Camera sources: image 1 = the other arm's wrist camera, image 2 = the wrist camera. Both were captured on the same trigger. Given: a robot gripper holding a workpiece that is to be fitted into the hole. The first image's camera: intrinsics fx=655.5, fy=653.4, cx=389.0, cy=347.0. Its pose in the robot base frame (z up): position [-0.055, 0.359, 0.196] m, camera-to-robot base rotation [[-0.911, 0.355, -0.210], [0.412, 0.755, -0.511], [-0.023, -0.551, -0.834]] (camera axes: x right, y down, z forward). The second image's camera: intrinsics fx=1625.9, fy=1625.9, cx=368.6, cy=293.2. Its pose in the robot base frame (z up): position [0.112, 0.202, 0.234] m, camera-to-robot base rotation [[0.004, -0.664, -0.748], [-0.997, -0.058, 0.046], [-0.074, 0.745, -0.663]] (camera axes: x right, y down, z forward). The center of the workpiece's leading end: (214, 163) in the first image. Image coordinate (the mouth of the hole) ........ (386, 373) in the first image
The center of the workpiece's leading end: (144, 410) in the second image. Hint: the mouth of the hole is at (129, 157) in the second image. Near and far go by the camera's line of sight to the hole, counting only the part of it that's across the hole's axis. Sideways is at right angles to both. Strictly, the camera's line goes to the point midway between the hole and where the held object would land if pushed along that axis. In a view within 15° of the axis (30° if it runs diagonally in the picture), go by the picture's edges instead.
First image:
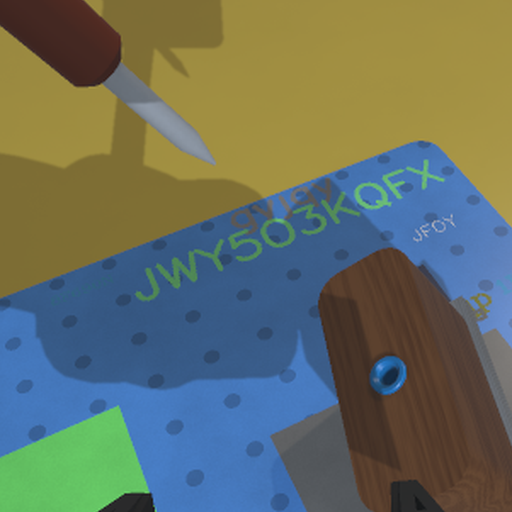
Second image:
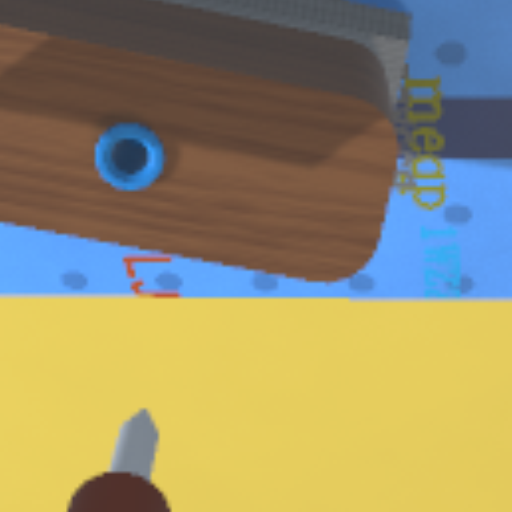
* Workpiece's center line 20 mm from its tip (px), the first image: (141, 99)
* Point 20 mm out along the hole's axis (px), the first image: (352, 348)
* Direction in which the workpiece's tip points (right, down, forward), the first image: [0.48, 0.39, 0.78]
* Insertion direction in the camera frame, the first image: [0.48, 0.39, 0.78]
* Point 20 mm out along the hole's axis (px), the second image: (116, 190)
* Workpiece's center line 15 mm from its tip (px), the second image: (133, 459)
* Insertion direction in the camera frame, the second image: [-0.03, -0.35, 0.93]
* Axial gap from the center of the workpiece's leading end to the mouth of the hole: 85.0 mm
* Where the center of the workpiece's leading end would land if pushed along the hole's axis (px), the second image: (191, 216)
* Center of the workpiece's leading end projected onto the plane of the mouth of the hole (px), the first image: (400, 328)

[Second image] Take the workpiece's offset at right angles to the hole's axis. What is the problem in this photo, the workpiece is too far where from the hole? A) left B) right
B

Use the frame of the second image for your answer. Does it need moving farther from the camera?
No.

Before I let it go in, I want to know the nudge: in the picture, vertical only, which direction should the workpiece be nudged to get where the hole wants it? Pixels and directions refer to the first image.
Down

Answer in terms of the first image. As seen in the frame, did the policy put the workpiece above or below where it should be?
Above

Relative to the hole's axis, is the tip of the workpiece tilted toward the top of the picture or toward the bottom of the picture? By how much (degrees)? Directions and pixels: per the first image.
0°
